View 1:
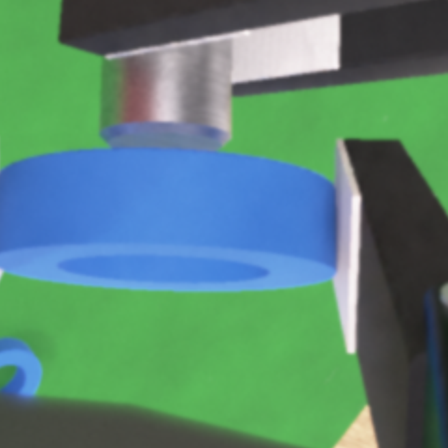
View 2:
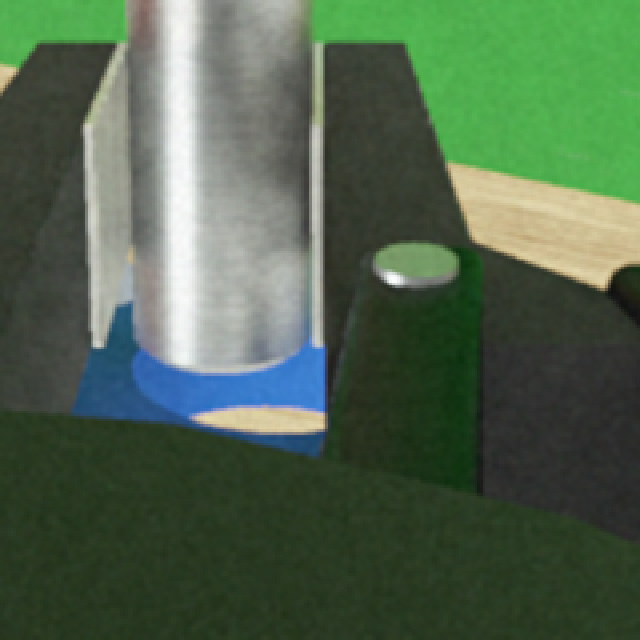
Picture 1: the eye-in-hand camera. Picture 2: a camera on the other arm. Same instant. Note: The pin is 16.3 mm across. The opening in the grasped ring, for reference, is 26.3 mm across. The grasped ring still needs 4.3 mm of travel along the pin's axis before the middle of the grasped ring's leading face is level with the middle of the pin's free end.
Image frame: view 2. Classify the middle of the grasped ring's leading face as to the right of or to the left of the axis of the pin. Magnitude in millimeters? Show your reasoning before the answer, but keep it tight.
Leading end at (273, 366), pin at (224, 339)
Gap along the axis ≈ 4.3 mm
Pushed straight on, it lands at (273, 323)
Its miss has a component of 49.1 px to the right
Scale that way ≈ 10.9 px/mm
Offset = 49.1 / 10.9 = 4.5 mm
Final answer: right, 4.5 mm
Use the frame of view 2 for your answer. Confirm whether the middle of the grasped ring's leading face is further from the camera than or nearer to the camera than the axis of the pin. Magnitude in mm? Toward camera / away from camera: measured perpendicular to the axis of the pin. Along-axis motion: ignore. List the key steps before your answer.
View 2: leading end at (273, 366), pin at (224, 339)
View 1: leading end at (167, 186), pin at (164, 144)
Let g be the gap along the axis, d the offset away from view 2's camera, and s the offset to the right in view 2
s ≈ 4.5 mm
In view 2 it looks 2.6 mm out along the axis: 0.91 g - 0.41 d + 0.01 s = 2.6
In view 1 it looks 0.4 mm across the axis (right is positive): -0.76 d + 0.65 s = 0.4
Solving: g = 4.3 mm, d = 3.3 mm
Final answer: further, 3.3 mm
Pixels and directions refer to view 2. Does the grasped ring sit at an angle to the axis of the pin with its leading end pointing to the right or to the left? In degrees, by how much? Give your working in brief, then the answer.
Leading end at (273, 366)
10 mm back along its center line: (270, 465)
If it were straight, that would be at (274, 464)
The difference has a component of 4.0 px to the left
At about 10.56 px/mm, that's 4.0 / 10.56 = 0.4 mm
Its tail end leans asin(0.4 / 10) = 2° that way, so its leading end points to the right
Final answer: right, 2°
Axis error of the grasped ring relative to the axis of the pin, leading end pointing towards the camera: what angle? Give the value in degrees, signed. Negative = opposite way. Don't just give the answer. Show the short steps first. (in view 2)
Leading end at (273, 366)
10 mm back along its center line: (270, 465)
If it were straight, that would be at (274, 464)
The difference has a component of 0.3 px nearer to the camera
At about 5.21 px/mm, that's 0.3 / 5.21 = 0.1 mm
Its tail end leans asin(0.1 / 10) = 1° that way, so its leading end points further from the camera
Final answer: -1
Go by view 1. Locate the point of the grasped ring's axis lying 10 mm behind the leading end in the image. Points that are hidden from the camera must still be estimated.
(163, 266)
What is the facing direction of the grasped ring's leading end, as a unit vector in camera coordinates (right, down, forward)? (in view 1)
[0.03, -0.96, 0.28]
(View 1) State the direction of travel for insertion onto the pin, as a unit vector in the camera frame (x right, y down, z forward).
[0.01, -0.97, 0.25]
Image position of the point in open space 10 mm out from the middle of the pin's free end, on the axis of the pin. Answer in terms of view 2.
(225, 441)
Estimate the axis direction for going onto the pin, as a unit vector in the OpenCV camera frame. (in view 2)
[0.00, -0.98, -0.21]
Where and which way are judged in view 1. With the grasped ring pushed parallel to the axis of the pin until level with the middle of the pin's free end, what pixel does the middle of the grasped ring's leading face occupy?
(167, 153)
